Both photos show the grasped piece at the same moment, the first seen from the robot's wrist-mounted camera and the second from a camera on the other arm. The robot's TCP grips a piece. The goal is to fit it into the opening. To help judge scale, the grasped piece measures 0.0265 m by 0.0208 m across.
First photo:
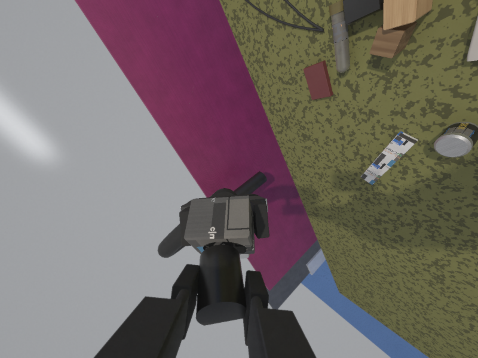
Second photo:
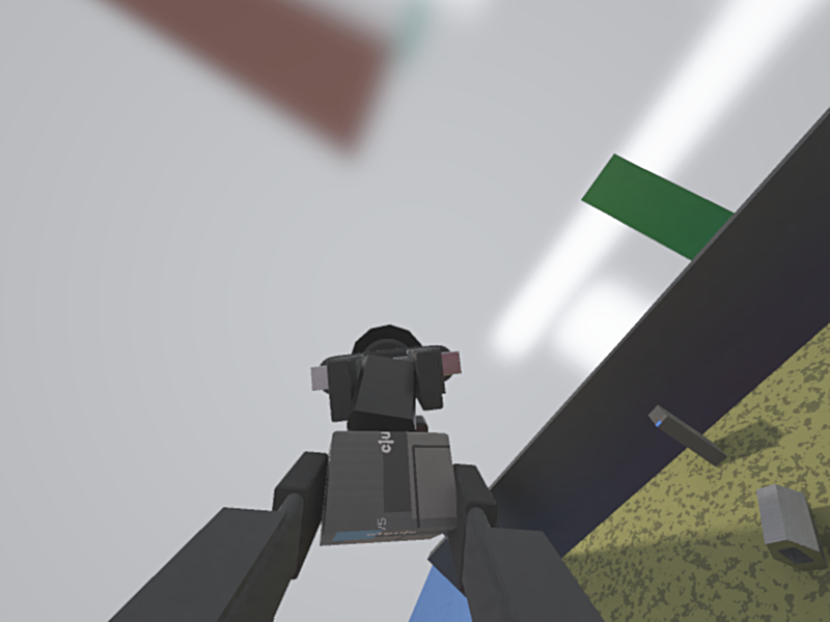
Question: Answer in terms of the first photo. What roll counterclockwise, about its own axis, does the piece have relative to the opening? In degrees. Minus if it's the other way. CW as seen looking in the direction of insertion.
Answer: -3

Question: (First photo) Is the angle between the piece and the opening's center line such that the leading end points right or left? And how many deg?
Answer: left, 6 deg

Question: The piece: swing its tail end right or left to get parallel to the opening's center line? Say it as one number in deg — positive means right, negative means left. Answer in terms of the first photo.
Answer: -6

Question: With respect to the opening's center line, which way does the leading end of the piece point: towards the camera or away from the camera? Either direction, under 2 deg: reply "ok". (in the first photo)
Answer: away

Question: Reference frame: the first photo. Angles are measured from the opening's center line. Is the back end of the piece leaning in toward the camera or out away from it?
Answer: toward
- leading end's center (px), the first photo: (219, 258)
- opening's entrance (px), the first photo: (225, 249)
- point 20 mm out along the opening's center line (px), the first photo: (223, 282)
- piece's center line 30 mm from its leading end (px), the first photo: (221, 307)
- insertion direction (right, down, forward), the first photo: [0.02, -0.79, 0.62]
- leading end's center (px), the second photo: (380, 428)
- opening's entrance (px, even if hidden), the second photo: (389, 443)
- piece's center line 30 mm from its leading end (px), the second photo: (388, 376)
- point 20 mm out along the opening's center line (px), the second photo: (387, 393)
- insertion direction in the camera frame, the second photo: [0.07, 0.77, -0.64]
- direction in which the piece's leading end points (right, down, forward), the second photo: [-0.03, 0.49, -0.87]
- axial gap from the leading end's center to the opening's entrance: 6 mm
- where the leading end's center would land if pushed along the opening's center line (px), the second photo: (380, 443)
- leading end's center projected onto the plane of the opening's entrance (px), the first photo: (220, 249)

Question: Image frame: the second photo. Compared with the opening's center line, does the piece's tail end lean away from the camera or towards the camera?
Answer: away

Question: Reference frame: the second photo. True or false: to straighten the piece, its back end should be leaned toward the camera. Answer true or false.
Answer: true
